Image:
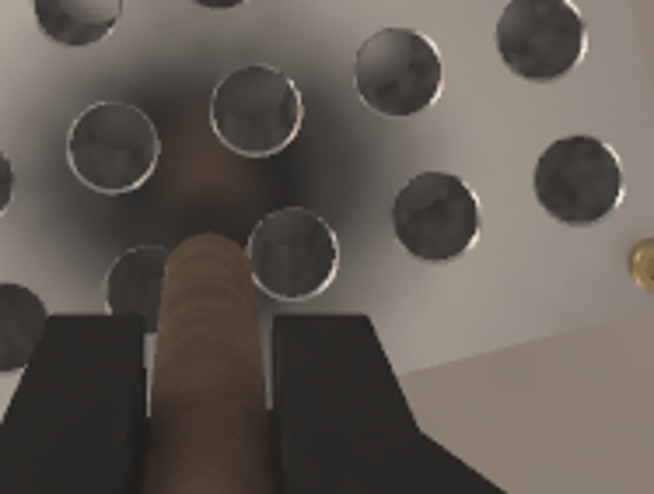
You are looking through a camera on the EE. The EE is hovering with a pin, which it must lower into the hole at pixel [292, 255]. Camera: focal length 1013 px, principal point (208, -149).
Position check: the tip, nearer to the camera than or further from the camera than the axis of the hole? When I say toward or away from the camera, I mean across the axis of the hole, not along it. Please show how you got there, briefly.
Tip at (208, 279), hole at (292, 255)
Gap along the axis ≈ 8.5 mm
Pushed straight in, it lands at (208, 252)
Its miss has a component of 12.5 px nearer to the camera
Scale that way ≈ 8.09 px/mm
Offset = 12.5 / 8.09 = 1.5 mm
Answer: nearer

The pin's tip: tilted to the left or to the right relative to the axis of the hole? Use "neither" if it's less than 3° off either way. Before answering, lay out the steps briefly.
Tip at (208, 279)
30 mm back along its center line: (208, 416)
If it were straight, that would be at (208, 416)
The difference has a component of 0.0 px to the left
At about 11.51 px/mm, that's 0.0 / 11.51 = 0.0 mm
Its tail end leans asin(0.0 / 30) = 0° that way
Answer: neither

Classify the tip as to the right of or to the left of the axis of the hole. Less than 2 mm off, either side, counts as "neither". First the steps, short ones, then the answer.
Tip at (208, 279), hole at (292, 255)
Gap along the axis ≈ 8.5 mm
Pushed straight in, it lands at (208, 252)
Its miss has a component of 83.3 px to the left
Scale that way ≈ 8.01 px/mm
Offset = 83.3 / 8.01 = 10.4 mm
Answer: left

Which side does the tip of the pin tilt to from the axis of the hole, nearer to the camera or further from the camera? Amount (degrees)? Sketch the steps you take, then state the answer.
If it were straight, the pin would be seen about 22° from end-on
It's seen about 22° from end-on
Its tail end leans 22 - 22 = 0°
Answer: 0°
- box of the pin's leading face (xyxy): [163, 233, 253, 324]
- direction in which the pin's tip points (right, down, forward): [0.00, 0.02, 1.00]
